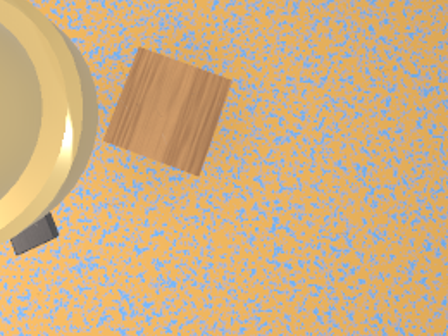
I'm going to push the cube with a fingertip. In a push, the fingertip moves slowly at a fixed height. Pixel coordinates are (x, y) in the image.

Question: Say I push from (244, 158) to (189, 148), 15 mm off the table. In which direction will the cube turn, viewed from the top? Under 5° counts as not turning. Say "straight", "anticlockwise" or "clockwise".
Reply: clockwise
